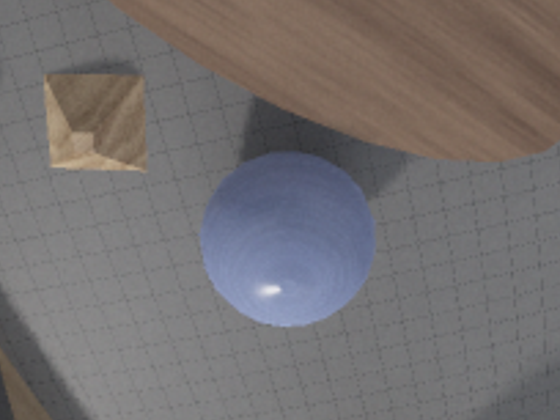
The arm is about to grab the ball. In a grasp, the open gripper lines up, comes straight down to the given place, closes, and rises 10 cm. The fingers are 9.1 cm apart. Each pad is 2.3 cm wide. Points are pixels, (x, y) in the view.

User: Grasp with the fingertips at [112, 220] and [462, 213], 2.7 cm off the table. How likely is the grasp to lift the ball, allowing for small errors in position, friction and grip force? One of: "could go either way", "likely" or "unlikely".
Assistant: likely
